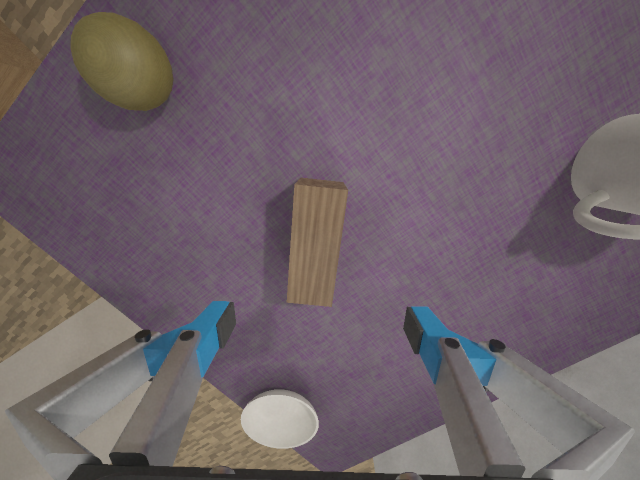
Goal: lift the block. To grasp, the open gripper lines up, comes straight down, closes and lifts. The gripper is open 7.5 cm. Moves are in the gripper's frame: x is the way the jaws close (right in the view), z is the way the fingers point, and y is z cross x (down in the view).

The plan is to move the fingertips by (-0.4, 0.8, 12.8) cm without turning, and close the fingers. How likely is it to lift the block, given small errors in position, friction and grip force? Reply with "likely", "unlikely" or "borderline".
likely

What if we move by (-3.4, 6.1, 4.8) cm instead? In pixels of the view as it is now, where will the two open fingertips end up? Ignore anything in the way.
(218, 341) and (323, 344)

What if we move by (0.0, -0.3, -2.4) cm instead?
(211, 347) and (426, 353)
